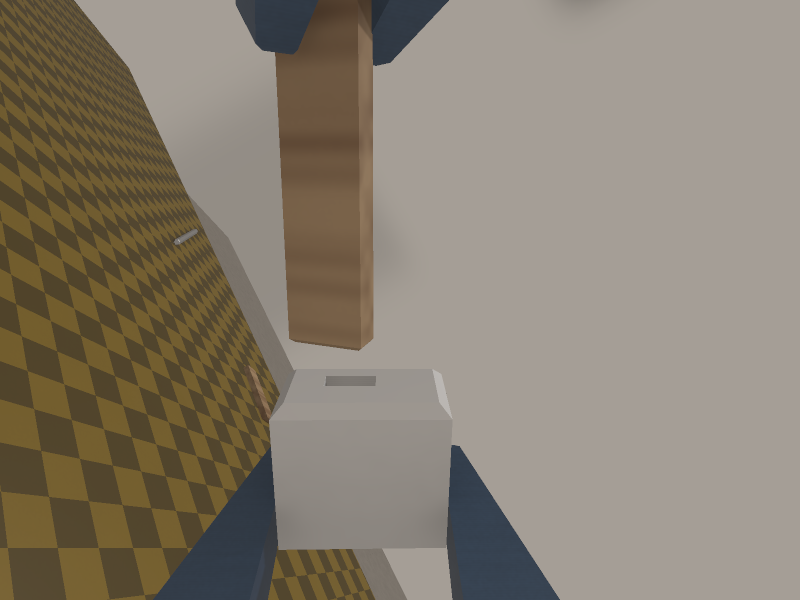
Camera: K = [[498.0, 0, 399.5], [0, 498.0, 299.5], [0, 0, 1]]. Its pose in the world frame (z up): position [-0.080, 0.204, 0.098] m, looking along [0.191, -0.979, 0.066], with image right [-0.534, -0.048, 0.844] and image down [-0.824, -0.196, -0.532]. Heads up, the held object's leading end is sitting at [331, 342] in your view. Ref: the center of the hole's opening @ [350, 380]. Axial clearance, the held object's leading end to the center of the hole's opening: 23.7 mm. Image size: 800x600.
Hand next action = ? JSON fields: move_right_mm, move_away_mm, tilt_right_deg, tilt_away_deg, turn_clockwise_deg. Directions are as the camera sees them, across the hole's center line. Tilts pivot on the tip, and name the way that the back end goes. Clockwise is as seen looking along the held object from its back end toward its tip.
{"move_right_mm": 2.9, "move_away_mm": 36.3, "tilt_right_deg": 0, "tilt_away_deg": -2, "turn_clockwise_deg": -21}

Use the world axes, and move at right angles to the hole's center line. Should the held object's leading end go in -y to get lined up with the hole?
Yes

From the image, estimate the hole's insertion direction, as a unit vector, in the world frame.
[-0.72, -0.48, -0.50]

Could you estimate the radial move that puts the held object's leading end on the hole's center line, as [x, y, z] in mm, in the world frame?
[16.3, -31.8, 6.8]

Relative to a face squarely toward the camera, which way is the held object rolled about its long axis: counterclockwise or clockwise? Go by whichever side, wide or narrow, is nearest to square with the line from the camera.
Clockwise
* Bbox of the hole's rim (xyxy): [323, 375, 376, 386]
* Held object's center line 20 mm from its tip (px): [327, 184]
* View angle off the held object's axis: 70°
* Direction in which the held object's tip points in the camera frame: [-0.01, 0.97, 0.26]
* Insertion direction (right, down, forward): [-0.01, 0.95, 0.30]
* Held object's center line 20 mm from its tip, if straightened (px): [326, 185]
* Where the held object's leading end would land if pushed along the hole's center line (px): [336, 495]
